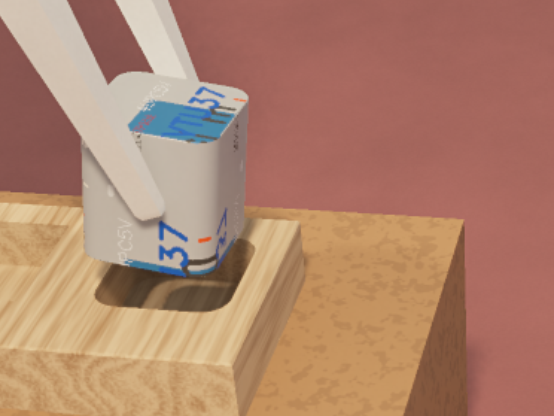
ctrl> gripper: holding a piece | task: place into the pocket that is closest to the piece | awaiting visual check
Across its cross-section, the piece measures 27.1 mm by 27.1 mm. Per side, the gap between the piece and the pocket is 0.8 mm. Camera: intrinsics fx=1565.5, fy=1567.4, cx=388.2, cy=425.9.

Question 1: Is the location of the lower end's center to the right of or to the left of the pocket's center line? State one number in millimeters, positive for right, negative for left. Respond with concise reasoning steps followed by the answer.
Lower end at (165, 237), pocket at (176, 271)
Gap along the axis ≈ 8.4 mm
Pushed straight in, it lands at (170, 273)
Its miss has a component of 5.5 px left
Scale that way ≈ 4.92 px/mm
Offset = 5.5 / 4.92 = 1.1 mm
Answer: -1.1
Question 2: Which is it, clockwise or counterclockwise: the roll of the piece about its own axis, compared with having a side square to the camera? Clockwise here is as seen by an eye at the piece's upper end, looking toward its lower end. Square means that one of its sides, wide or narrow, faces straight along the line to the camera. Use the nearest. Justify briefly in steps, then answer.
Across its lower end, its midline runs from (101, 225) to (230, 249)
Square to the camera, that would run from (97, 236) to (233, 239)
So it's rolled about 19° clockwise
Answer: Clockwise
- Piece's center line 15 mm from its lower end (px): (165, 170)
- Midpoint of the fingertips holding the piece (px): (179, 173)
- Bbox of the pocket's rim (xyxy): [86, 231, 261, 314]
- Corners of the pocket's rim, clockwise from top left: (132, 231), (261, 239), (224, 314), (86, 304)
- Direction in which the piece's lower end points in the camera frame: [-0.09, 0.81, 0.58]
